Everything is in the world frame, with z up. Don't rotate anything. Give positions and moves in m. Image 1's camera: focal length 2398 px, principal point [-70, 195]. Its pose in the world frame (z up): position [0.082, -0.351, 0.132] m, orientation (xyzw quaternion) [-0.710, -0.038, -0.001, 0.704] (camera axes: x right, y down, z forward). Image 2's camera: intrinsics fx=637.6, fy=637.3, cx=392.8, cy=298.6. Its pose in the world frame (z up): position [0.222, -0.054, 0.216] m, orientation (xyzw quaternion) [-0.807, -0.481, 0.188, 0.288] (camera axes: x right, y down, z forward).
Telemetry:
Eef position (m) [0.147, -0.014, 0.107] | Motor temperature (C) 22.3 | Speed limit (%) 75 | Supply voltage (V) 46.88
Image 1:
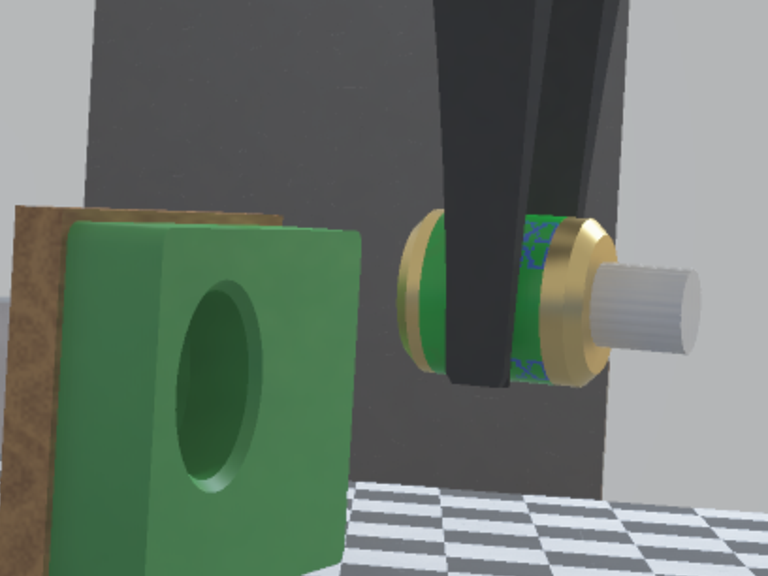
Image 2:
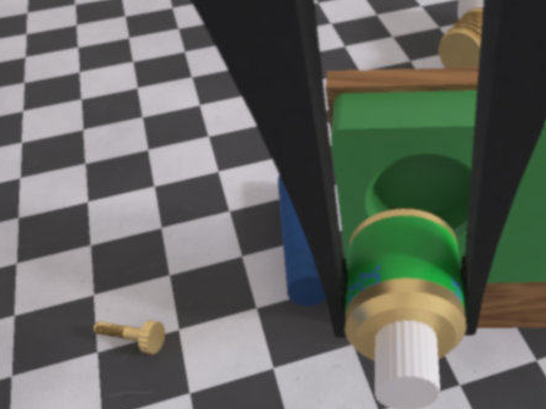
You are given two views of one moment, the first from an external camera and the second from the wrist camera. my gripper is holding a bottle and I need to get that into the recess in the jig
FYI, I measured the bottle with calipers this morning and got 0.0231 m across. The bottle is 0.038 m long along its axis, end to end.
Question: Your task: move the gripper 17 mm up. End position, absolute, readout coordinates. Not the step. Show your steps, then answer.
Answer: Now at [0.147, -0.014, 0.107]
Move by [0.000, 0.000, 0.017]
x: 0.147 + 0.000 = 0.147
y: -0.014 + 0.000 = -0.014
z: 0.107 + 0.017 = 0.124
Answer: [0.147, -0.014, 0.124]

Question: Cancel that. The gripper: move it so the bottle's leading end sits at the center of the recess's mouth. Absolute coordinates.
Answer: [0.121, 0.006, 0.090]
